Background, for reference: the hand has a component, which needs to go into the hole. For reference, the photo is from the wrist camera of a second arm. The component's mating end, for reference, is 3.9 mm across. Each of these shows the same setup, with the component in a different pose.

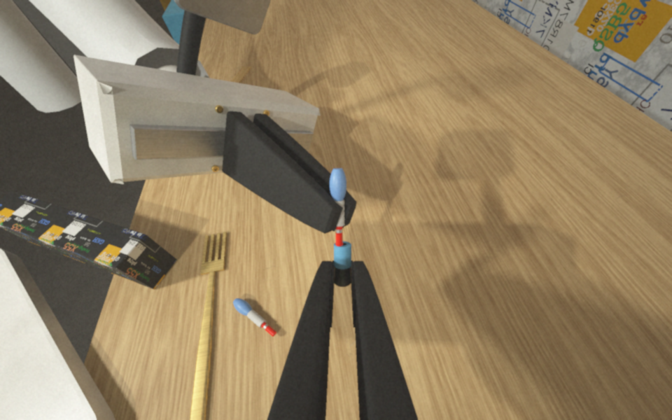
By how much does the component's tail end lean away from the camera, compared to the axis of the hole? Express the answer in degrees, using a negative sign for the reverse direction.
-1
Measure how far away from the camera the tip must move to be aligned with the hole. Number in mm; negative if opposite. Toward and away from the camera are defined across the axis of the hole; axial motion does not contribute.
+1.8
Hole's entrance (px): [342, 244]
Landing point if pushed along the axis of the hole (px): [339, 245]

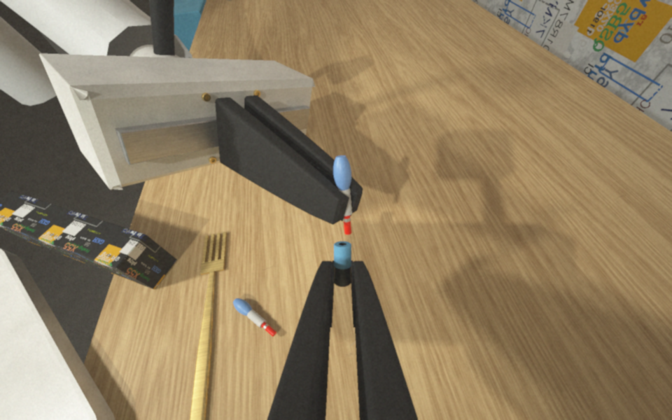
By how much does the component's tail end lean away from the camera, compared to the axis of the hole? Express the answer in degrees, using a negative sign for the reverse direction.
-9
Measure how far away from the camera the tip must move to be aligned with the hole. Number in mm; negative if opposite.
+2.5
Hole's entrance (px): [342, 244]
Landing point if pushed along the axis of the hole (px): [348, 245]

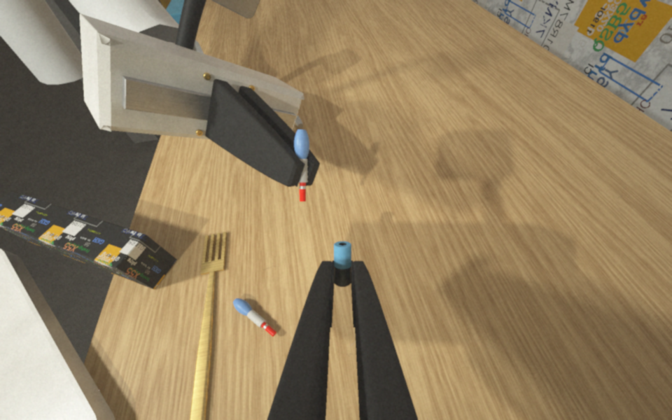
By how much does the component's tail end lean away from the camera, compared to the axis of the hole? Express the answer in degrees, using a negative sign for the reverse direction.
+2
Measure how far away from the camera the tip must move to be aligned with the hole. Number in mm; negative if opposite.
-21.7
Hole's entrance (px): [342, 244]
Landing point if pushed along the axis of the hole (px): [304, 232]

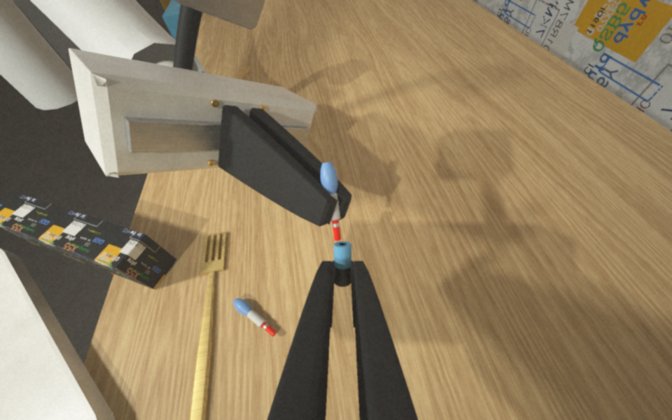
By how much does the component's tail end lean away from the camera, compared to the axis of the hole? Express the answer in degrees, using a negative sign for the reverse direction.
+6
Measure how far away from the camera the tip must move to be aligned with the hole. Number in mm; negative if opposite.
+2.9
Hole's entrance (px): [342, 244]
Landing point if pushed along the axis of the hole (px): [337, 246]
